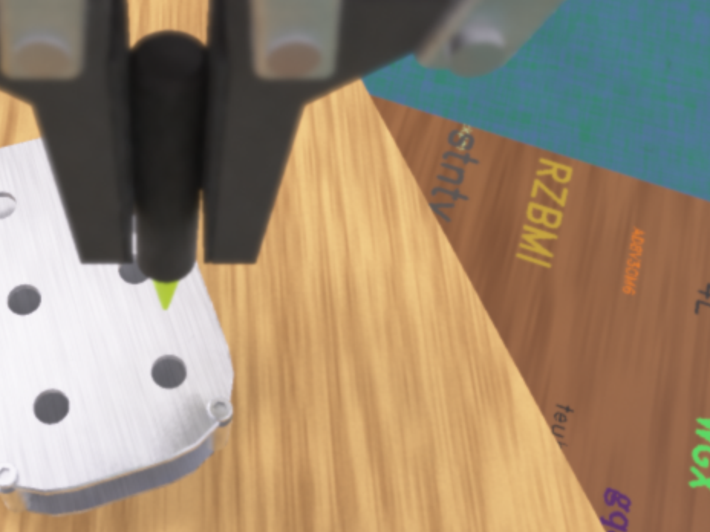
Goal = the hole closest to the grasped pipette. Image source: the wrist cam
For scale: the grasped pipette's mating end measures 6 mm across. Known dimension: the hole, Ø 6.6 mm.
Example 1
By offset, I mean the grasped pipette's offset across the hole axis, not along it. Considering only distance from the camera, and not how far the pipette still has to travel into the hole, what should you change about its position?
Move it closer to the camera
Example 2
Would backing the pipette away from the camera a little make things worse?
Yes
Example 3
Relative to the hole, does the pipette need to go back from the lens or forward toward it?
Forward toward the lens, 2.8 mm.
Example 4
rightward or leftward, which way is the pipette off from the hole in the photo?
leftward
